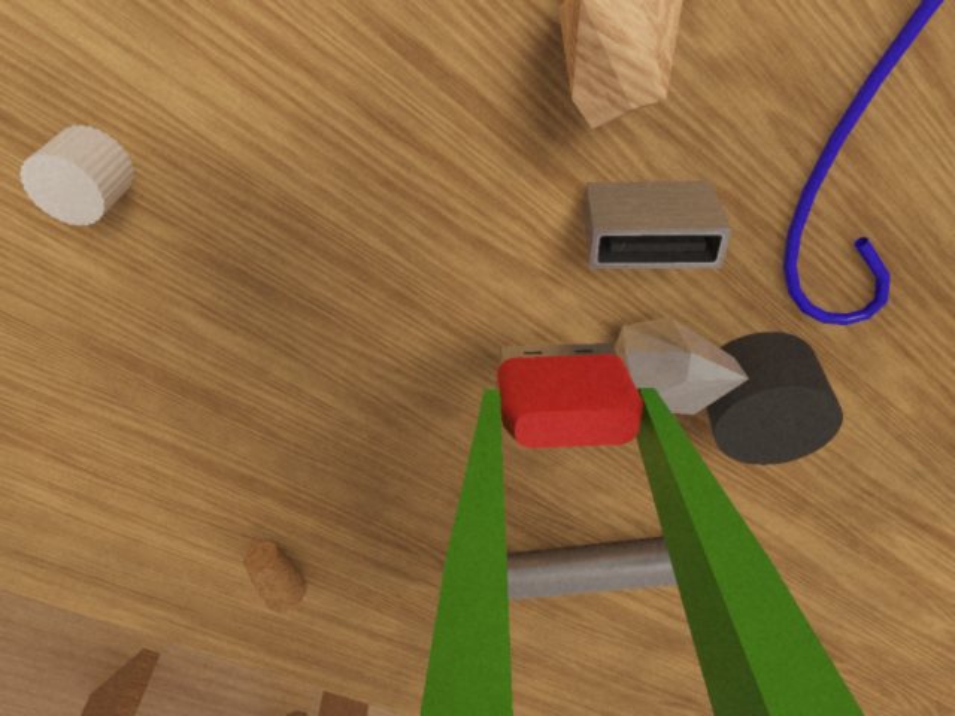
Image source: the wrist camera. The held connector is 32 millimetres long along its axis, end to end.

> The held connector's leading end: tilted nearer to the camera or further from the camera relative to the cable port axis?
further
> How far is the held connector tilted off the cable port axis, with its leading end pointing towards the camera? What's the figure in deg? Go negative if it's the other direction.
-13
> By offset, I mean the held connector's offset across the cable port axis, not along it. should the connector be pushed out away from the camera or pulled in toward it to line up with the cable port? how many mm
pulled in toward the camera, 17 mm
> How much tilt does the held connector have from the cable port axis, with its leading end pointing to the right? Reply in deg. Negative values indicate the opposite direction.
-9
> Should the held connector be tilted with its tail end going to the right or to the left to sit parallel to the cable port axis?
left
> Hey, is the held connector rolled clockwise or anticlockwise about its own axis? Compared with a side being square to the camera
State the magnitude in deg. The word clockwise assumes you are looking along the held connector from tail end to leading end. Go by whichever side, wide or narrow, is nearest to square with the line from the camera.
clockwise, 17°
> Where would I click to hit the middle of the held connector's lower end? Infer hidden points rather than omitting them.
(555, 357)
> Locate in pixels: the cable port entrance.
(658, 249)
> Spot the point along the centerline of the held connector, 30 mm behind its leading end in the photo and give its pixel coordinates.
(575, 424)
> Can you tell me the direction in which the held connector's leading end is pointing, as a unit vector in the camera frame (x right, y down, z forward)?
[-0.04, -0.48, 0.87]
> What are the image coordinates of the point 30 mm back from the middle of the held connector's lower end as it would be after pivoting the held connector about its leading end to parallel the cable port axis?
(559, 449)
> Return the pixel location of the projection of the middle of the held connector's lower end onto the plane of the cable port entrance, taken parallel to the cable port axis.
(553, 318)
